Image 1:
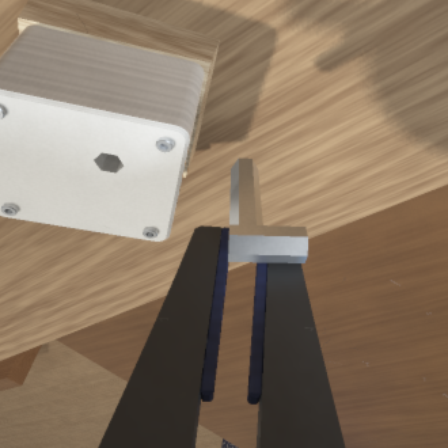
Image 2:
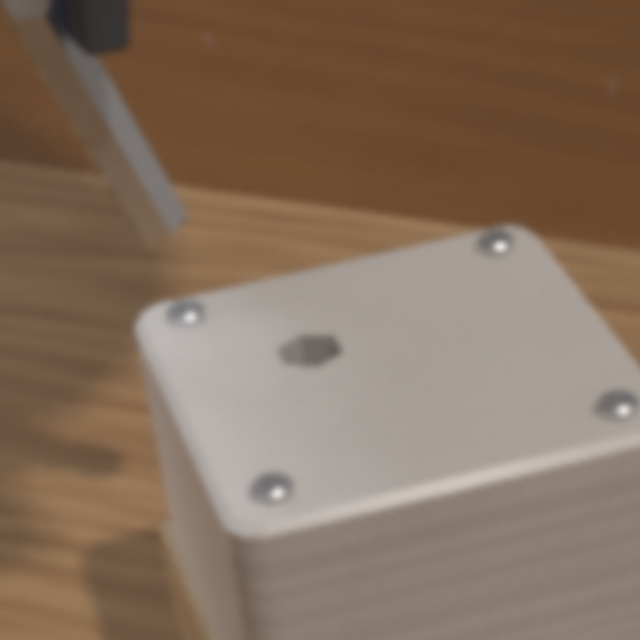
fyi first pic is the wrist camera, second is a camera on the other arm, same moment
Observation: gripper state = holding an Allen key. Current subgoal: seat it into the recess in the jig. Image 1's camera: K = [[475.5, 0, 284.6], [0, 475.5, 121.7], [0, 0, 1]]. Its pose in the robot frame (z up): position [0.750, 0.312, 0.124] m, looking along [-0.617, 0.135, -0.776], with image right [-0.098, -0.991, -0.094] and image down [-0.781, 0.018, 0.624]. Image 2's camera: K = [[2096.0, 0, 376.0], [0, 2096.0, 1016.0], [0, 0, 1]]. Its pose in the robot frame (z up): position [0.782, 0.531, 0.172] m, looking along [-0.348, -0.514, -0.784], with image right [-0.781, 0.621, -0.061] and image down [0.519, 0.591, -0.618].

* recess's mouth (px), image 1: [109, 163]
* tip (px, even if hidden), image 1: [244, 168]
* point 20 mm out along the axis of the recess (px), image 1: [82, 229]
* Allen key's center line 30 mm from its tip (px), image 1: [246, 239]
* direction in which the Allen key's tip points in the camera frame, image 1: [-0.09, -0.35, 0.93]
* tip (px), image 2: [163, 227]
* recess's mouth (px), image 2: [309, 350]
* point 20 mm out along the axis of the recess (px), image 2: [287, 164]
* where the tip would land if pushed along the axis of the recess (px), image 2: [165, 236]
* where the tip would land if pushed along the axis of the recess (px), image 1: [245, 165]

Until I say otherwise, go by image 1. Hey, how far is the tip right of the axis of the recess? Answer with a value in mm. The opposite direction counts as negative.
32

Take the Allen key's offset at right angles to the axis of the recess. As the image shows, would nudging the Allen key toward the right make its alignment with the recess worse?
Yes

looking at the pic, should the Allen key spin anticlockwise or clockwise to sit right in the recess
clockwise

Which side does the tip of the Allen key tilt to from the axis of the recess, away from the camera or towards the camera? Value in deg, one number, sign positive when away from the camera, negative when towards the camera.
20

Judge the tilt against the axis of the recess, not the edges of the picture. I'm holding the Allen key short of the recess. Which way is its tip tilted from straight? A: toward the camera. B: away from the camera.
B

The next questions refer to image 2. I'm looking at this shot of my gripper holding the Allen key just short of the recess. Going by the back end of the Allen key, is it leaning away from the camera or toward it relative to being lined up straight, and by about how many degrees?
Toward the camera, 4°

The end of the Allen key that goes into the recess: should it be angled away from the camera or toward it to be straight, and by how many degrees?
Toward the camera, 4°
